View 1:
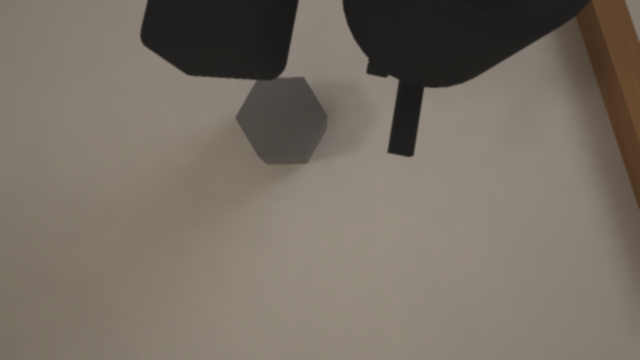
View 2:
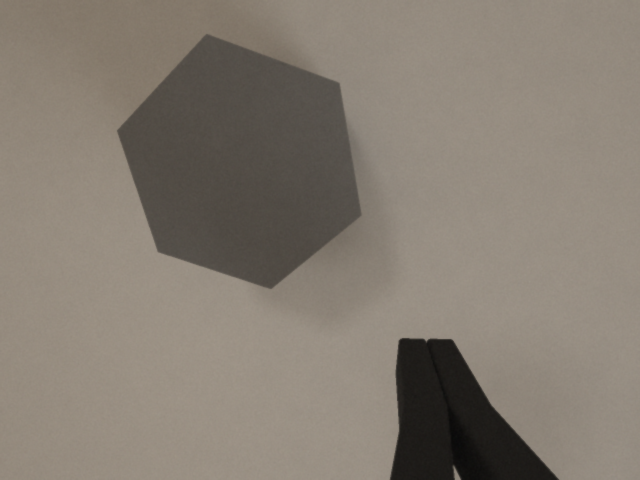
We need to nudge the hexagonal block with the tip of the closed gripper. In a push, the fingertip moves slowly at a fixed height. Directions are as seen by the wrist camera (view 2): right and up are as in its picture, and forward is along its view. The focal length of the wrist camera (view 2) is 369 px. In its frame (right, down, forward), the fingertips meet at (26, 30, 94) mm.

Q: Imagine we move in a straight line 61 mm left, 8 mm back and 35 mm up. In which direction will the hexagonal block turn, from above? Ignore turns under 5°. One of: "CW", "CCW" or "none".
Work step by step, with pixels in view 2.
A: The push goes from (423, 357) to (171, 217).
In view 2, it goes mostly left.
The center of mass is at (259, 164). Projected to the push's height, it's at (252, 168).
The push's line passes below the center of mass.
Pushing left, below the center of mass, turns it clockwise.
Answer: CW
